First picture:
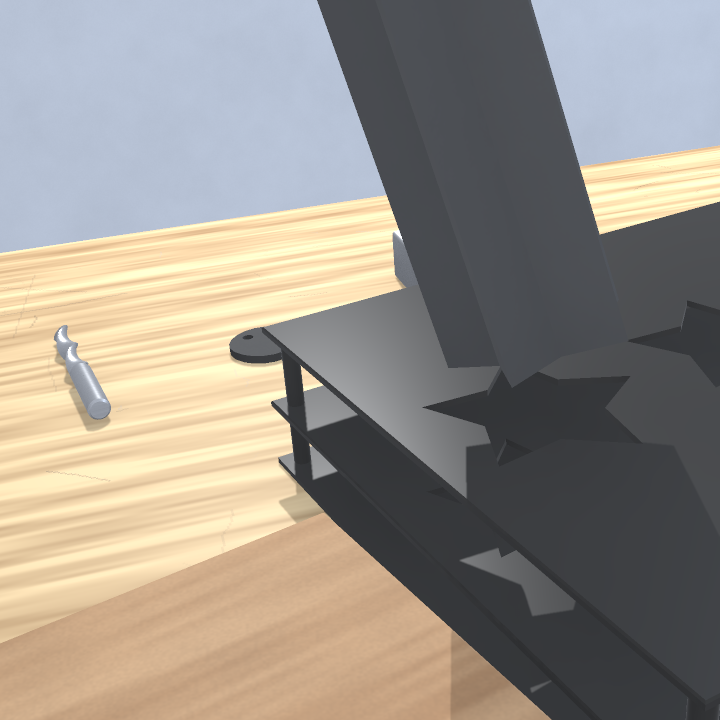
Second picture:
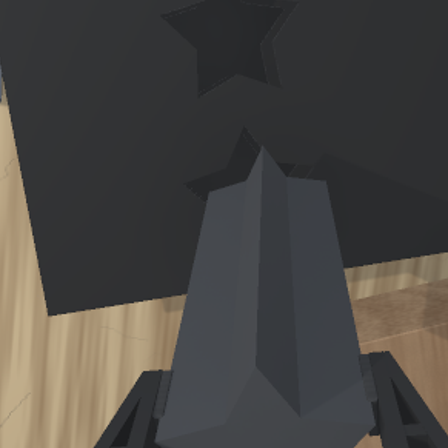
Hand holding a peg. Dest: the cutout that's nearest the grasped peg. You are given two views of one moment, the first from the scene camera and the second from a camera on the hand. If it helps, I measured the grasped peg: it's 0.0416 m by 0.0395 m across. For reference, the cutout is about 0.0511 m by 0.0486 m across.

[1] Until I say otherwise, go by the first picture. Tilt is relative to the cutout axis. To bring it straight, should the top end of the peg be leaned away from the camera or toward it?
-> Lean it 4 degrees toward the camera.

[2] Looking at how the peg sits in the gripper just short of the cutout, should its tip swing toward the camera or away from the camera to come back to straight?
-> Its tip should swing 4° away from the camera.

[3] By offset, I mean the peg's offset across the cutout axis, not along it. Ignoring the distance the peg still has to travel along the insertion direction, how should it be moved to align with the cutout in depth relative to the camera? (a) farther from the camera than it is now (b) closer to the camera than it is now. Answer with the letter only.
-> a

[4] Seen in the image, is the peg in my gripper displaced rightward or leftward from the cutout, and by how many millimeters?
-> Rightward, 1 mm

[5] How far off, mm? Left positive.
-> -1 mm

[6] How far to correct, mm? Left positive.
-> 1 mm

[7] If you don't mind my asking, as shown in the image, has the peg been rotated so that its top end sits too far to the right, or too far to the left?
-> Its top end sits 16° too far to the left.

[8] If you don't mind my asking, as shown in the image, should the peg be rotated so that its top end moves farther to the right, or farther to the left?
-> Its top end should move 16° farther to the right.

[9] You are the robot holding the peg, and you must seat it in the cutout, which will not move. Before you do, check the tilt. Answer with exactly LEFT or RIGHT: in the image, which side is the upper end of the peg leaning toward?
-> LEFT
